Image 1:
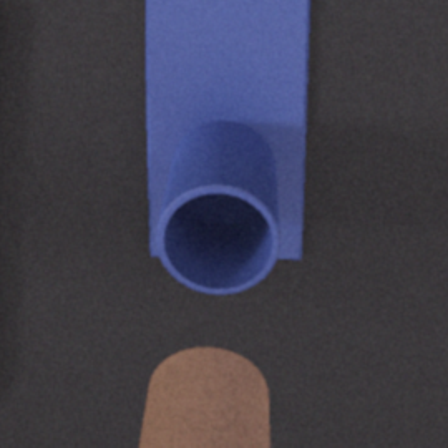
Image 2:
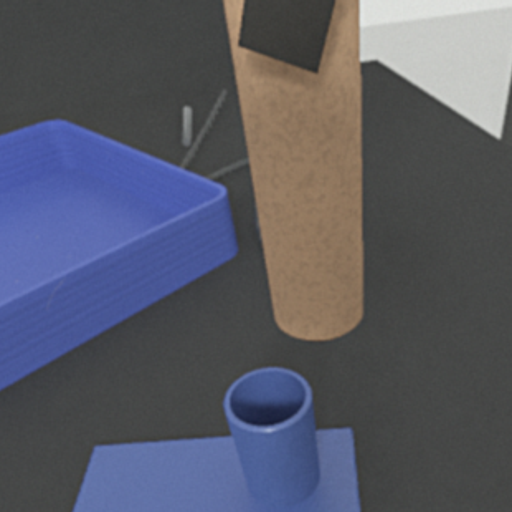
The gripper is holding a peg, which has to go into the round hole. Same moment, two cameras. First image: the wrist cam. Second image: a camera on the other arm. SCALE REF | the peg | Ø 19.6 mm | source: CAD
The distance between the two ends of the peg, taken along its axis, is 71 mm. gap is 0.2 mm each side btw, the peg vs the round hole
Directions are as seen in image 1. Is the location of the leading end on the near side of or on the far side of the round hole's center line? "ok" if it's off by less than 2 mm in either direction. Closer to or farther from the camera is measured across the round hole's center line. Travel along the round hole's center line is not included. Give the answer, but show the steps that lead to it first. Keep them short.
Image 1: leading end at (208, 388), round hole at (218, 242)
Image 2: leading end at (319, 318), round hole at (267, 397)
Let g be the gap along the axis, d the offset away from image 1's camera, and s the offset to the right in image 1
s ≈ 0.2 mm
In image 1 it looks 25.0 mm out along the axis: 0.46 g + 0.89 d = 25.0
In image 2 it looks 15.1 mm out along the axis: 0.7 g - 0.17 d + 0.69 s = 15.1
Solving: g = 25.1 mm, d = 15.1 mm
So: far side

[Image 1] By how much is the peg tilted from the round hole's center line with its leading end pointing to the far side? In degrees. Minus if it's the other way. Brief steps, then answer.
Leading end at (208, 388)
10 mm back along its center line: (206, 424)
If it were straight, that would be at (206, 424)
The difference has a component of 0.0 px to the far side
At about 4.79 px/mm, that's 0.0 / 4.79 = 0.0 mm
Its tail end leans asin(0.0 / 10) = 0° that way
So: 0
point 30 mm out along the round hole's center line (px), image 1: (211, 329)
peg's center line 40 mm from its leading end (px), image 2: (303, 130)
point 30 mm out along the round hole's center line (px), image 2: (248, 302)
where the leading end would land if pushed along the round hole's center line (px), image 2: (326, 395)
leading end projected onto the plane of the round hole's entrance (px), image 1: (214, 312)
